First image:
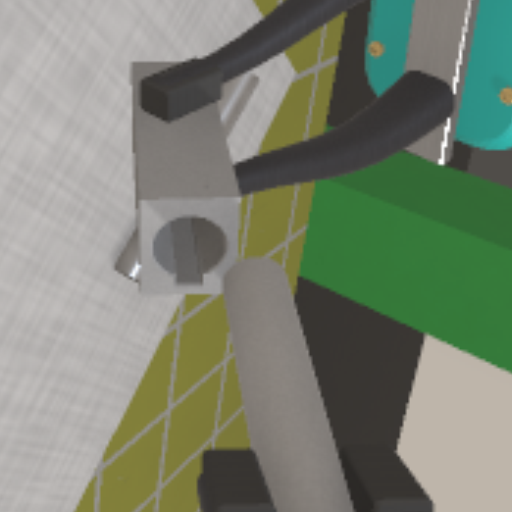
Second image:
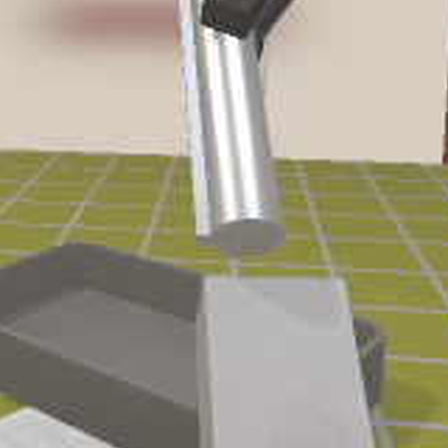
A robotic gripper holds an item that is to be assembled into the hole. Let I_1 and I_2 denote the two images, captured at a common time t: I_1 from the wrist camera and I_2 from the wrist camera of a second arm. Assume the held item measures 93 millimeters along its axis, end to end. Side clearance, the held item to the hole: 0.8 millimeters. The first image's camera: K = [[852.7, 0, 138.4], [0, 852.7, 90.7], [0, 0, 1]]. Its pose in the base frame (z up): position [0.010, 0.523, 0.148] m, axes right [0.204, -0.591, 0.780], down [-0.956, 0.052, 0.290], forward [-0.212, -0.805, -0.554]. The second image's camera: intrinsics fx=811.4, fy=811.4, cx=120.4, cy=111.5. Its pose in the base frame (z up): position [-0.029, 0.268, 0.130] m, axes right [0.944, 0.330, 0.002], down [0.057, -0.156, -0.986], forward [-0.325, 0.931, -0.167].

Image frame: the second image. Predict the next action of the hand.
Turn the item 4° anticlockwise, as seen from its tail end. Move the item 2 mm to the right and 12 mm further from the camera. Then guide it straight in.
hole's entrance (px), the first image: (189, 248)
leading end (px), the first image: (254, 282)
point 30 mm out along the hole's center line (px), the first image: (206, 370)
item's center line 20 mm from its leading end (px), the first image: (274, 367)
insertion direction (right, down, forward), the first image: [-0.03, -0.45, 0.89]
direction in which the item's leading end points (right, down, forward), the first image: [-0.04, -0.47, 0.88]
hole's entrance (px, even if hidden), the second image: (265, 303)
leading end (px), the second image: (246, 238)
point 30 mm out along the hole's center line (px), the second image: (249, 156)
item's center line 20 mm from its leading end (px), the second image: (234, 137)
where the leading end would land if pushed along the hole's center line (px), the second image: (249, 269)
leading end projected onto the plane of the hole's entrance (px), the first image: (250, 264)
